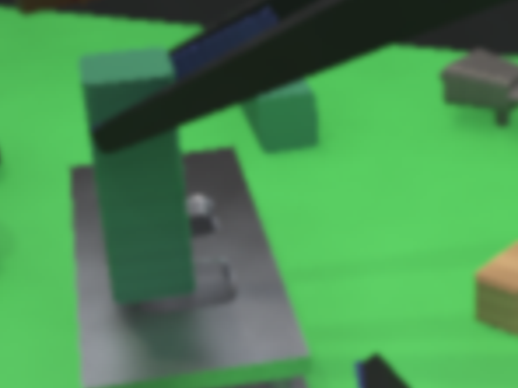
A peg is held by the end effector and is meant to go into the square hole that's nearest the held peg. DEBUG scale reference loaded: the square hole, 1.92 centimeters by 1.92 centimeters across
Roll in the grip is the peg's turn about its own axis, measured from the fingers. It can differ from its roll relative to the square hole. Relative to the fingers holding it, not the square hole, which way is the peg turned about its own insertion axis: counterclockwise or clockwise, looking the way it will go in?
Counterclockwise
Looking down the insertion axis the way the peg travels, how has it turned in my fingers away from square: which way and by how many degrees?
Counterclockwise, 13 degrees
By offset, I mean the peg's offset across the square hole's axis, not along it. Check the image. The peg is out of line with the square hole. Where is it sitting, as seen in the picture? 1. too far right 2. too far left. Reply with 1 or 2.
2
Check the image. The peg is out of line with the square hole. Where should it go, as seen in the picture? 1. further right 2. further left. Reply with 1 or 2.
1
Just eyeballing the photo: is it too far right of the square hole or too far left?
It's too far left.
